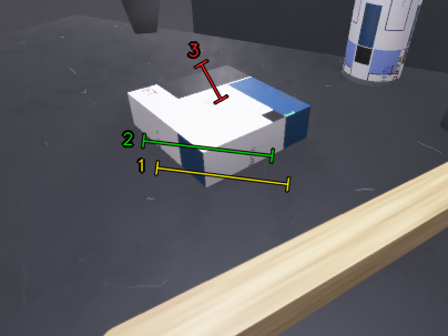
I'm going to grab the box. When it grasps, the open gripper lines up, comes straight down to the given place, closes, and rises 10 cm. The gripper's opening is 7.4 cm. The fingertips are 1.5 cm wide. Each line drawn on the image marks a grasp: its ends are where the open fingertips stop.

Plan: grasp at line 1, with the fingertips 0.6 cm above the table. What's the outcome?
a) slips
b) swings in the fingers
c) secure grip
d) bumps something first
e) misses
a
